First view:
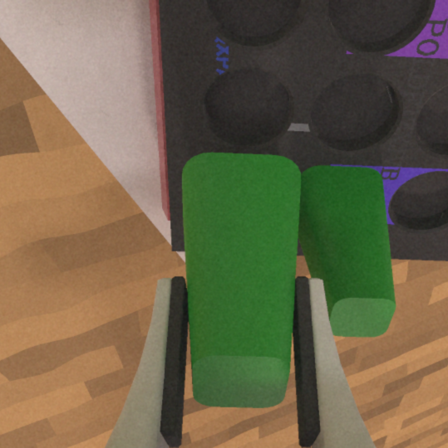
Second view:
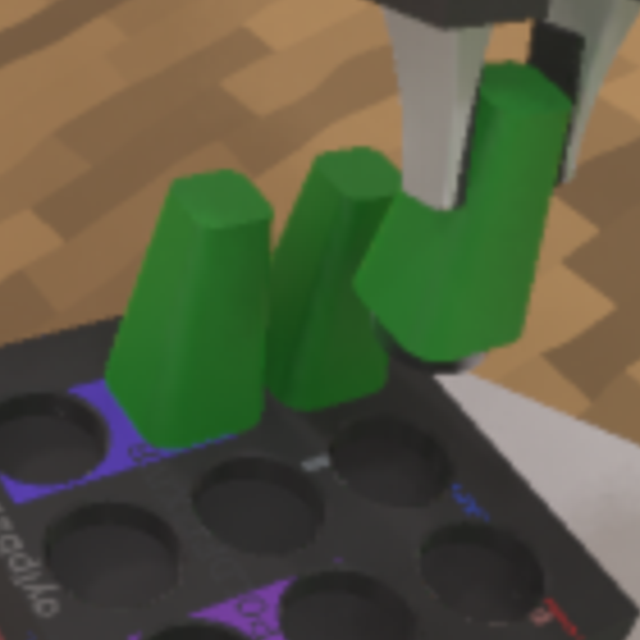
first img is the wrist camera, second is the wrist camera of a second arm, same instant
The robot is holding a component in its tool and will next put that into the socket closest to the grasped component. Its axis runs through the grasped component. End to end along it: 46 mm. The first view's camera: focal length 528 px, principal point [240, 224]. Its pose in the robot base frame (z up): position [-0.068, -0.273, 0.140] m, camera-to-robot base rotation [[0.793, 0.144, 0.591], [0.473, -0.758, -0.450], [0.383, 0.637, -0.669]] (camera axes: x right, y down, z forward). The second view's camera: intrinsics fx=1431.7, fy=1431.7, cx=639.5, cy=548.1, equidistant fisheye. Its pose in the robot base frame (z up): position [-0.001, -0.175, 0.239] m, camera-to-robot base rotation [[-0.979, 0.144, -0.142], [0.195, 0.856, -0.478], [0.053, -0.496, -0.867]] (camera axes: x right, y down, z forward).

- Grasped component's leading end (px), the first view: [240, 183]
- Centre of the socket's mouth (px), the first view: [246, 111]
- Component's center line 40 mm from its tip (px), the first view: [240, 349]
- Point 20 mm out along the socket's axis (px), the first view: [247, 160]
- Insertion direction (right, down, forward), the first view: [0.00, -0.67, 0.74]
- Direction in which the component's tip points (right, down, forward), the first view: [0.00, -0.67, 0.74]
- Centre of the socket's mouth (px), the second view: [392, 458]
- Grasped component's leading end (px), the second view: [429, 334]
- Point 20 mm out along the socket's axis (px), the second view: [421, 368]
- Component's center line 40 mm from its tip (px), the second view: [503, 121]
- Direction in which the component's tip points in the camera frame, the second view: [-0.35, 0.66, 0.67]
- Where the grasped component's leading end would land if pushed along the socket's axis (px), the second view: [391, 447]
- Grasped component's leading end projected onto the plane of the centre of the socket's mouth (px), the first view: [240, 119]
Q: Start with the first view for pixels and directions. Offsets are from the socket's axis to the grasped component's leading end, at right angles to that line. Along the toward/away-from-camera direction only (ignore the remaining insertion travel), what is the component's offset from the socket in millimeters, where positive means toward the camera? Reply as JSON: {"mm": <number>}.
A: {"mm": -2.1}
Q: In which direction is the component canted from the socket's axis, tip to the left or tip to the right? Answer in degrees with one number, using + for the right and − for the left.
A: 0
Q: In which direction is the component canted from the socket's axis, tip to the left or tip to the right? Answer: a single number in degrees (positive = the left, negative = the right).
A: 0
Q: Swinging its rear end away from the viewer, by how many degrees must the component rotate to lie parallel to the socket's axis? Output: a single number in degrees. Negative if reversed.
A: 0
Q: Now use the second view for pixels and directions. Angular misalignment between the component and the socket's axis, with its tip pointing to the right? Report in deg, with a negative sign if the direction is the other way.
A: 0
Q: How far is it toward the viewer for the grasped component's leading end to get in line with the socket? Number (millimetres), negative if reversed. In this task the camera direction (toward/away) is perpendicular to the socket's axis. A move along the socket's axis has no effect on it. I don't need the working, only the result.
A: 2.6
